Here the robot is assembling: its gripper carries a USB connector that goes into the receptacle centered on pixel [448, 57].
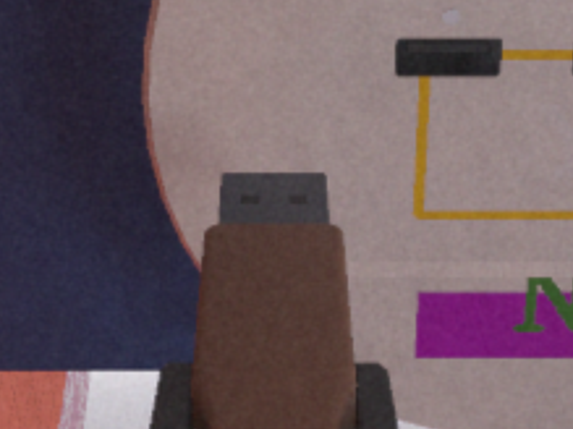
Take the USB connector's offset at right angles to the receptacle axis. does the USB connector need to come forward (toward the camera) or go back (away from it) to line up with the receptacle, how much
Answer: forward, 8.0 mm
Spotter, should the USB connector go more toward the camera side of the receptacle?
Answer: Yes
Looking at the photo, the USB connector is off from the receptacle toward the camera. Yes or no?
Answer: No
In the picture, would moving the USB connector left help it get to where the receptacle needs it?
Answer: No
